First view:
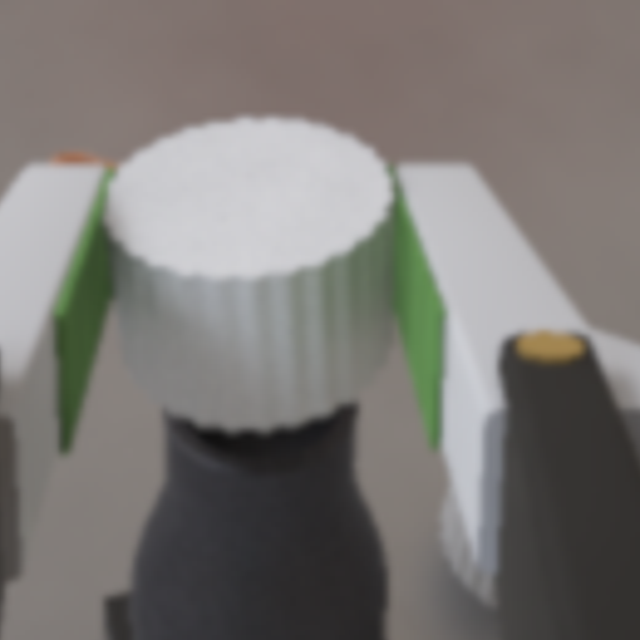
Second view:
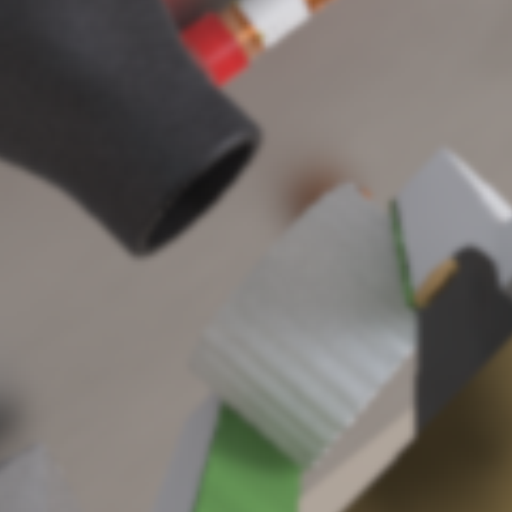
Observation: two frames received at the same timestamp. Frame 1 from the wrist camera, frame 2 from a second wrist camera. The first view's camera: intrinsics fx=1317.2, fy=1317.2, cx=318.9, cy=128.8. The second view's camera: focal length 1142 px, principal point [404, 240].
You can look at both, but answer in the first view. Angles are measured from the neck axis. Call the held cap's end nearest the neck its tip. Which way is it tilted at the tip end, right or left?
right

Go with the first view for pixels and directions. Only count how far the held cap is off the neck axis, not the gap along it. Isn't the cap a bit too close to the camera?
Yes

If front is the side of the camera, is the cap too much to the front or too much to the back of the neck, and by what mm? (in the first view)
Too much to the front, 5.2 mm.
